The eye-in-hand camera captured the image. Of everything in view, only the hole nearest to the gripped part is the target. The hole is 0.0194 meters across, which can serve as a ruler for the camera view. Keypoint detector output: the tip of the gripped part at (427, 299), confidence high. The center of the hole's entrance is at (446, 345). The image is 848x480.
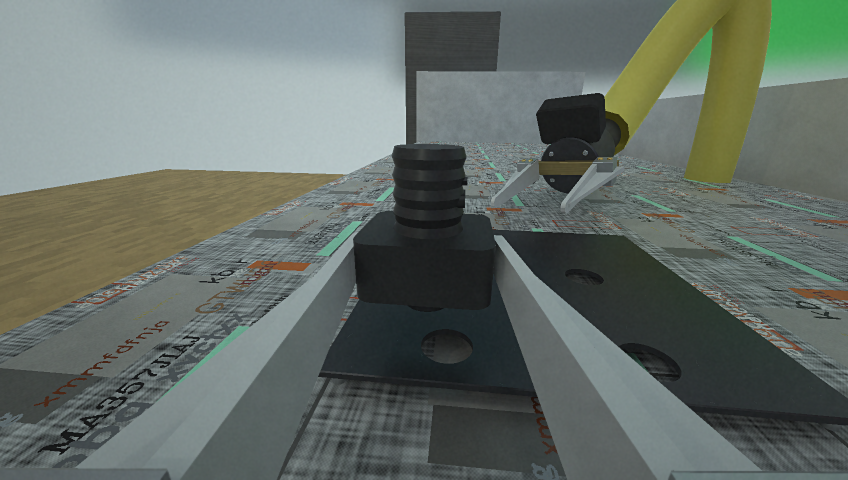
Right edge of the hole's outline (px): (472, 345)
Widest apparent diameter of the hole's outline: 52 px
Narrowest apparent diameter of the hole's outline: 34 px
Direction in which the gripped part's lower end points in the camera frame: [-0.01, 0.94, 0.34]
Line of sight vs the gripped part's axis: 59.0°
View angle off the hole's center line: 51.4°
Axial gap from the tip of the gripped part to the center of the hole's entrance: 19 mm
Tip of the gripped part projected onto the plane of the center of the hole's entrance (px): (427, 344)
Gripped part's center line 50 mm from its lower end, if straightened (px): (429, 153)
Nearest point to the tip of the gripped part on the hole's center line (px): (448, 299)
